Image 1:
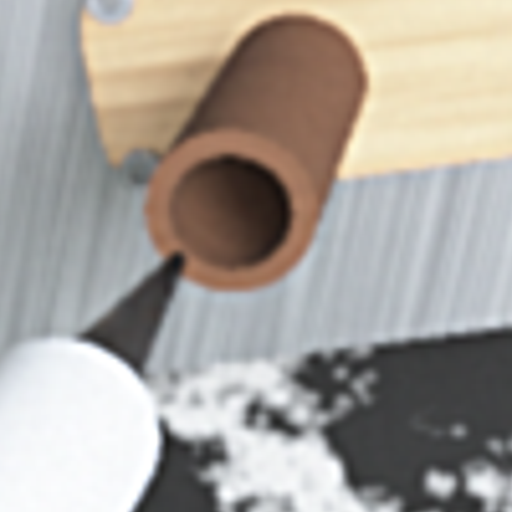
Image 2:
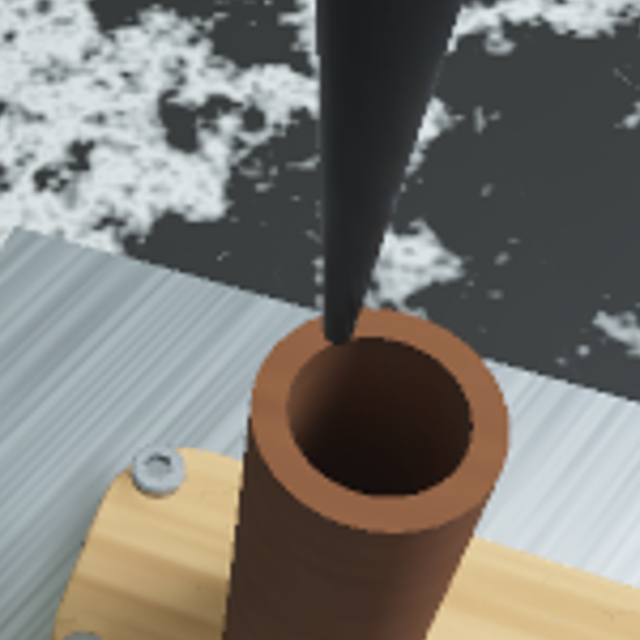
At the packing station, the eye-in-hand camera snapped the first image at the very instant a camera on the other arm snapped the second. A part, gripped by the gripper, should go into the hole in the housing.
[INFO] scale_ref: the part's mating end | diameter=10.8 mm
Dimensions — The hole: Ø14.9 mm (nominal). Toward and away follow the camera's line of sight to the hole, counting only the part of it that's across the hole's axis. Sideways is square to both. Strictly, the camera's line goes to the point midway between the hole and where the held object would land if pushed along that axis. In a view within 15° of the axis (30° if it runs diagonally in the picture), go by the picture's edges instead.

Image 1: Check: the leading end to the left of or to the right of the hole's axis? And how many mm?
left, 3.0 mm
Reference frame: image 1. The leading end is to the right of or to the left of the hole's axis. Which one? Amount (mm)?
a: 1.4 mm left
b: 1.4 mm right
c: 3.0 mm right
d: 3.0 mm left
d
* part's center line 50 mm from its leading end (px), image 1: (53, 438)
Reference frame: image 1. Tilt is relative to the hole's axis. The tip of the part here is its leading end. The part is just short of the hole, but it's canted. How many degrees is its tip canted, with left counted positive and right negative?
-3°
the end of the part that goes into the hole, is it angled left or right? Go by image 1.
right
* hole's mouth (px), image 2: (378, 414)
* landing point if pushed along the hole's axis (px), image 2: (322, 408)
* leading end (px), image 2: (337, 333)
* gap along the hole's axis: 11.5 mm
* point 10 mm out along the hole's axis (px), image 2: (396, 349)
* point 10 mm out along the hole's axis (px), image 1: (216, 241)
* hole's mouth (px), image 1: (231, 212)
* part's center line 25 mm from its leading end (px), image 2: (372, 97)
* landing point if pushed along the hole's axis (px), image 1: (196, 225)
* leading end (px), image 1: (178, 260)
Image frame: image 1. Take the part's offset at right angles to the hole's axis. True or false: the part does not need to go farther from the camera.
True
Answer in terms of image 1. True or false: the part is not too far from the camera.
False
